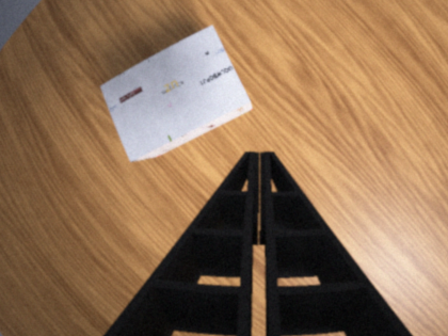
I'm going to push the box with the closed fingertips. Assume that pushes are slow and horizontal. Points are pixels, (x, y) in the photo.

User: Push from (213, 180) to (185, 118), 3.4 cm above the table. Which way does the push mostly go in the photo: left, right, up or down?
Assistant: up

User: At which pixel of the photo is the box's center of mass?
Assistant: (180, 98)

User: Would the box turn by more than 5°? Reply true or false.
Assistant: false
